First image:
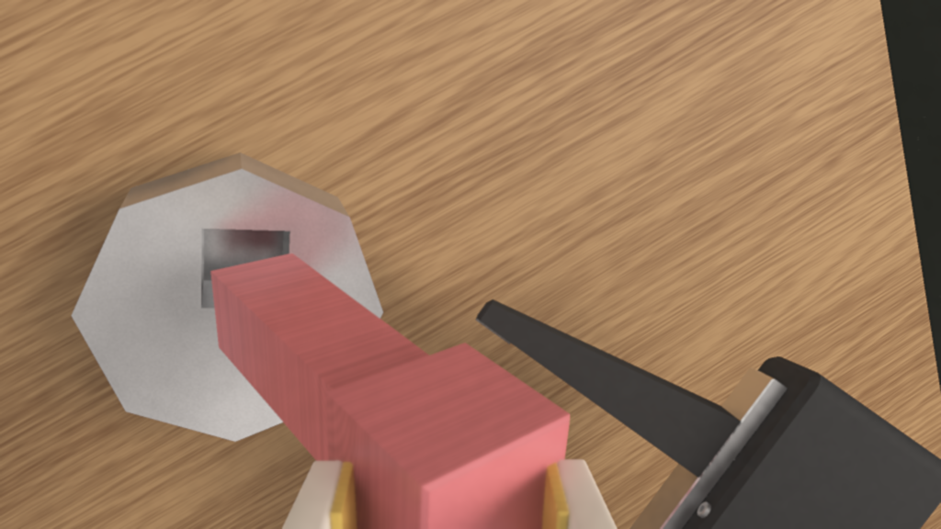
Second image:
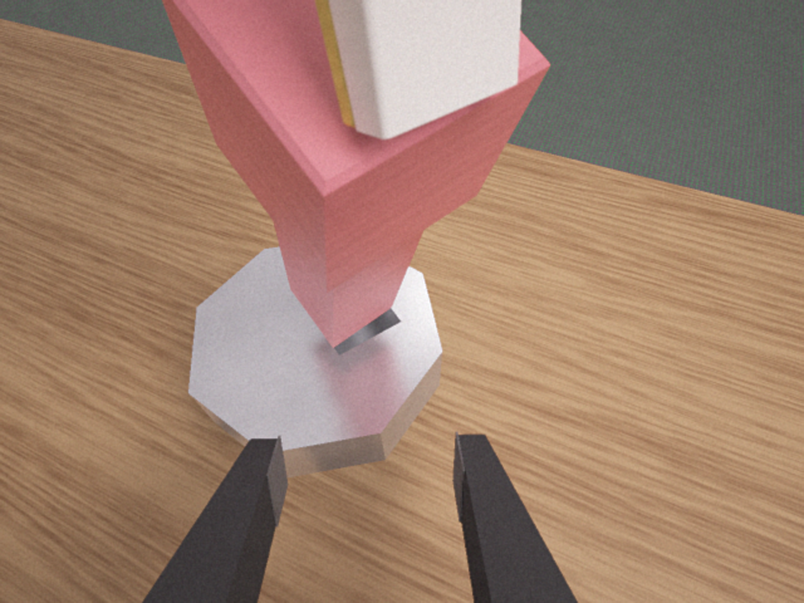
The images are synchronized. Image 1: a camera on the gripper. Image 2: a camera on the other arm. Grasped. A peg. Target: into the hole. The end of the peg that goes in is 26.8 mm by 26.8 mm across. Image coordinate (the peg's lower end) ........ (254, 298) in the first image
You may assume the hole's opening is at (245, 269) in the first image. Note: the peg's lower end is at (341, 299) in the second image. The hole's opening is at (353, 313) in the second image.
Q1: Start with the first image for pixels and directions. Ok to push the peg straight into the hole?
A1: Not yet. Swing the peg's back end 21° to the left and 4° toward the viewer, pivoting on its tip. Roll it 6° clockwise, as seen from its back end. Move the peg 2 mm to the left and 5 mm toward the viewer. Then slide it straight in.
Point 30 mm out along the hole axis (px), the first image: (248, 302)
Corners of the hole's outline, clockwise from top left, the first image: (201, 228), (290, 230), (286, 307), (201, 308)
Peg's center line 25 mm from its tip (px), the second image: (343, 275)
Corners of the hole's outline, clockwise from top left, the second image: (306, 305), (366, 275), (401, 321), (339, 355)
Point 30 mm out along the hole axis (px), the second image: (344, 264)
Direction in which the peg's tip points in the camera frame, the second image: [-0.14, 0.28, 0.95]
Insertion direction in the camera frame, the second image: [0.02, 0.58, 0.82]
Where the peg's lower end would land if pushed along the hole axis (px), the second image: (346, 322)
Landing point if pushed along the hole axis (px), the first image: (252, 281)

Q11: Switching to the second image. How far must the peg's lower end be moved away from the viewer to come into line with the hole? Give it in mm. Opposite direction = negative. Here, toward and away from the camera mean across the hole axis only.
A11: 4

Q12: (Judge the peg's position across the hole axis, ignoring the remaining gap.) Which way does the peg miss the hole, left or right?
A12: left

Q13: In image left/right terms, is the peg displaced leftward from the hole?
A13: Yes
